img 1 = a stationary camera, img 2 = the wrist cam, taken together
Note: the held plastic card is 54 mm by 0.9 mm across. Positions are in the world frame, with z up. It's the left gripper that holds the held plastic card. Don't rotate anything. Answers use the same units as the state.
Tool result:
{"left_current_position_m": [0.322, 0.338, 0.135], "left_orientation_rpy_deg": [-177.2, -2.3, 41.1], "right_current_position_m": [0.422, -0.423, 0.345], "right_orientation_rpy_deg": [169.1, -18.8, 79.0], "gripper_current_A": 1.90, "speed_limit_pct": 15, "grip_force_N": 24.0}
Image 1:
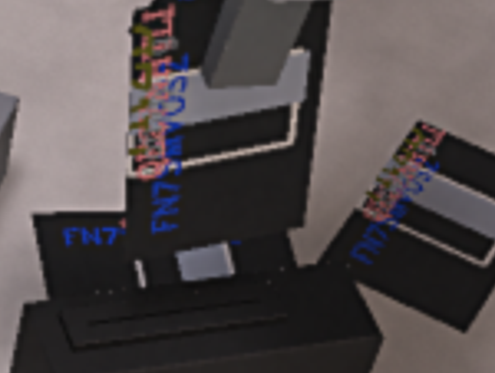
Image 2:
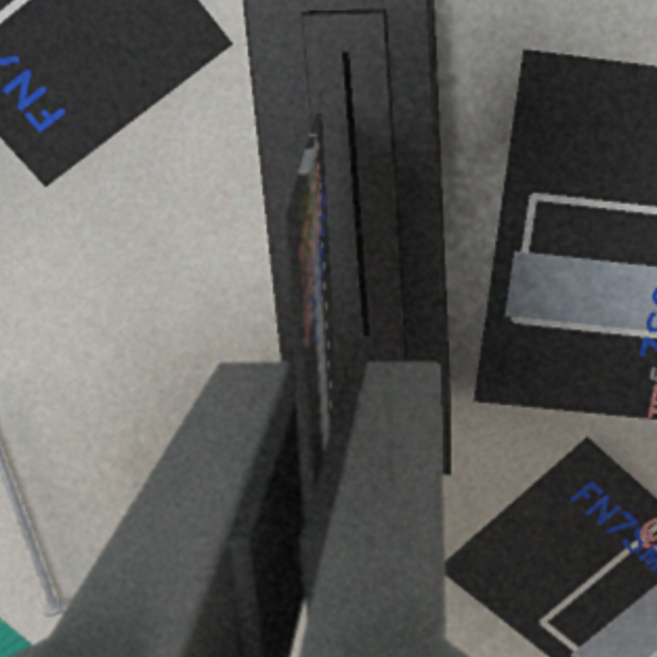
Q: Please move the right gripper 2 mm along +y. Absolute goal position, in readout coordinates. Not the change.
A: [0.422, -0.421, 0.345]

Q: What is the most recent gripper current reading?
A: 1.90 A
